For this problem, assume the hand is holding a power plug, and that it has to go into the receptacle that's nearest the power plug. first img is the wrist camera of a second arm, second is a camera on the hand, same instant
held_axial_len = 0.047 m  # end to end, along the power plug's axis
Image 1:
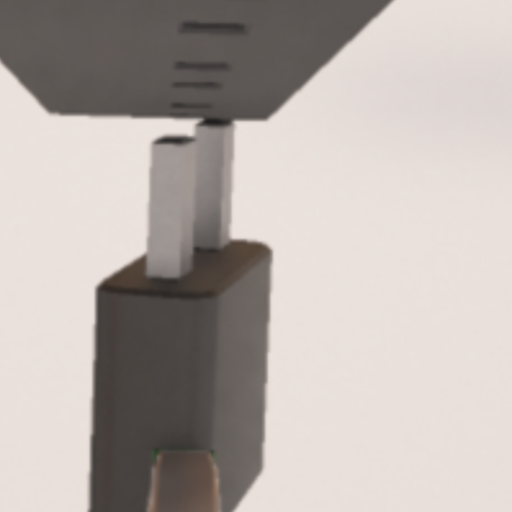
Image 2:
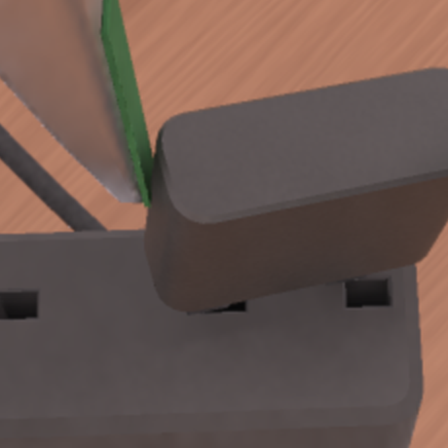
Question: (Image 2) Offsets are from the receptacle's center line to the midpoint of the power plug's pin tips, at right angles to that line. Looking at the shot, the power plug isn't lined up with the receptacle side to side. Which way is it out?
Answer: Left
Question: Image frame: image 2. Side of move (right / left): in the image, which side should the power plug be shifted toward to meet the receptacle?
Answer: Right
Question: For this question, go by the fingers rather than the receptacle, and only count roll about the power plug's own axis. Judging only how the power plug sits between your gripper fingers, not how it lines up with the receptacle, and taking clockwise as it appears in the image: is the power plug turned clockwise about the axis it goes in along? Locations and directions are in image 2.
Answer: No
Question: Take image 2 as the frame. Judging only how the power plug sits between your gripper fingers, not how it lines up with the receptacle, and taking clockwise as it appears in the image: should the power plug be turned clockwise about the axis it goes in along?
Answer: Yes
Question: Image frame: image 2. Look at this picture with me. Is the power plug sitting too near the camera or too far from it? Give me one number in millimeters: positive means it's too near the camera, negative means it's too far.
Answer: -1 mm
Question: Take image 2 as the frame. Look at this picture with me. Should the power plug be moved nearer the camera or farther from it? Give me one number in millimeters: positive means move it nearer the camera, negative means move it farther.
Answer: +1 mm
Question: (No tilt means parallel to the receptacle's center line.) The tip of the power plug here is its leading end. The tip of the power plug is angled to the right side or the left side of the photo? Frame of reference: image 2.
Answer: It is angled to the left side.
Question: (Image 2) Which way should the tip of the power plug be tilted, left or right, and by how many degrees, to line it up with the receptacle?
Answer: Right, 9 degrees
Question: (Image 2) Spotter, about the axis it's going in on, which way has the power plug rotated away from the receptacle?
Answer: Counterclockwise
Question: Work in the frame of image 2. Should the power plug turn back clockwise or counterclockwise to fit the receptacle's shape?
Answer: clockwise
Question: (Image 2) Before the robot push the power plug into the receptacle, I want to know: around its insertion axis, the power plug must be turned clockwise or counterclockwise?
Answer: Clockwise
